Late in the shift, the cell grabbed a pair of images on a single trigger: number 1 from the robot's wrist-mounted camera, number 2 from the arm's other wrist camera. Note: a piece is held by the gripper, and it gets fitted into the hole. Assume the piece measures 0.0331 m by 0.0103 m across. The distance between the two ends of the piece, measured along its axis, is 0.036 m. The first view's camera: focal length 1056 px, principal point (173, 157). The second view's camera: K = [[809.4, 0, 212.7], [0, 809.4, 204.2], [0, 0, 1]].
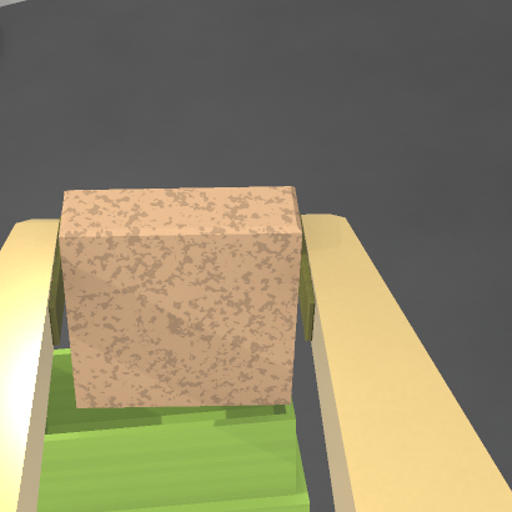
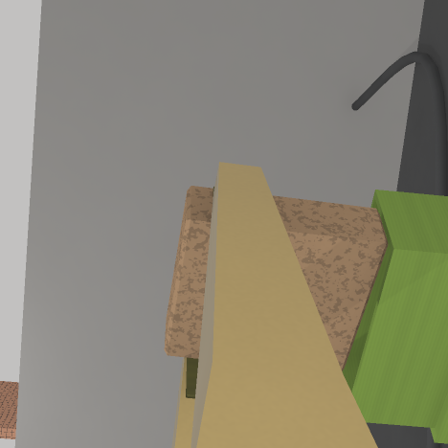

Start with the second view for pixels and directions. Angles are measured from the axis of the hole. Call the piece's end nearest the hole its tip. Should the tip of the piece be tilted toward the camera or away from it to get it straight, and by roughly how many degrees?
Toward the camera, 2°

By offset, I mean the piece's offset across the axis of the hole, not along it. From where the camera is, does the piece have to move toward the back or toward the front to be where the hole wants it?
back

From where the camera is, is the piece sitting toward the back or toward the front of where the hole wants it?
front

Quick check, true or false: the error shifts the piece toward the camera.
True

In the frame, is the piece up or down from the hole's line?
It's up from the line in the frame.

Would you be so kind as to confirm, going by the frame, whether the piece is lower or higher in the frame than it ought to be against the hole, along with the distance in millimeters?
Higher, 3 mm
